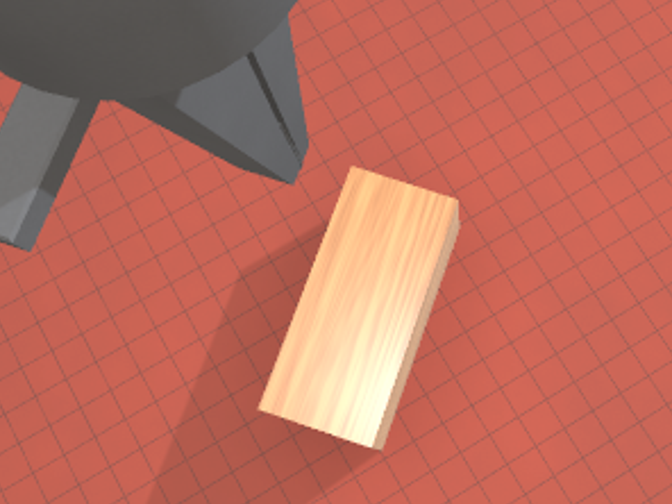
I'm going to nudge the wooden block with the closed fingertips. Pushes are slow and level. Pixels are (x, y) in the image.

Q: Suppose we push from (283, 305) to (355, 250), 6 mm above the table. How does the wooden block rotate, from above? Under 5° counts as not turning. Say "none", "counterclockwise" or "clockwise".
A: clockwise
